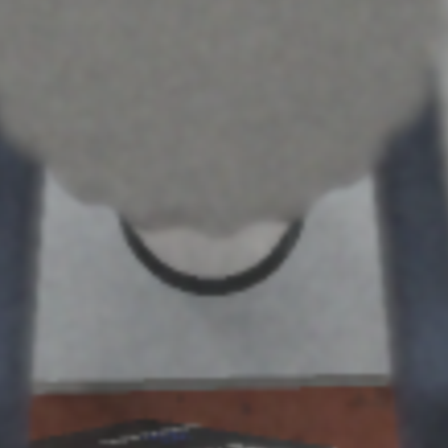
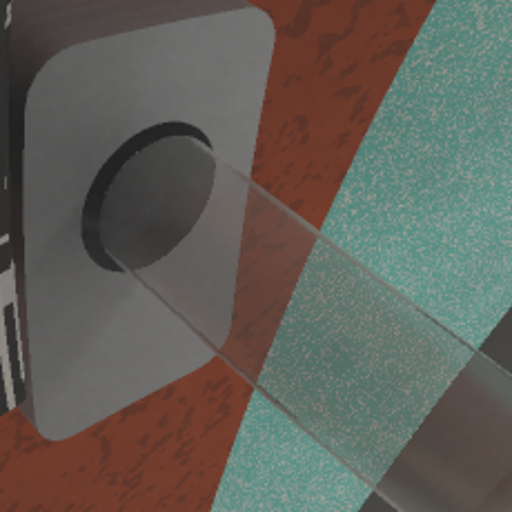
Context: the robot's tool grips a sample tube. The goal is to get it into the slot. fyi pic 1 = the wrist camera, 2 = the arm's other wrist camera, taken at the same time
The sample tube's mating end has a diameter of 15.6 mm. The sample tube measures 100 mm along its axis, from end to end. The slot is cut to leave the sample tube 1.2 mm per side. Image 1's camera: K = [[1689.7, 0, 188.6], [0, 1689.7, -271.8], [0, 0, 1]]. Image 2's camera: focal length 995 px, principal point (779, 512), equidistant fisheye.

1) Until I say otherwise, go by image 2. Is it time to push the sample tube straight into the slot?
Yes. It's lined up and straight, so slide it straight in.
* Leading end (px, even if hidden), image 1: (210, 191)
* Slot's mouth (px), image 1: (211, 195)
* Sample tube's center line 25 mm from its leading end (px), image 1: (209, 164)
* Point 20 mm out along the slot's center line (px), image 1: (211, 175)
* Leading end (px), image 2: (153, 197)
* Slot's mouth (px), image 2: (150, 198)
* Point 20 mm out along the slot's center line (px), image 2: (258, 289)
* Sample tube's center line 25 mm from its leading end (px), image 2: (293, 314)
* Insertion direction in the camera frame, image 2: [-0.81, -0.58, 0.07]
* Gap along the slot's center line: 0.2 mm
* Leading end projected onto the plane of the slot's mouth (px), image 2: (152, 196)
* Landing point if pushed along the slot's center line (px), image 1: (210, 191)
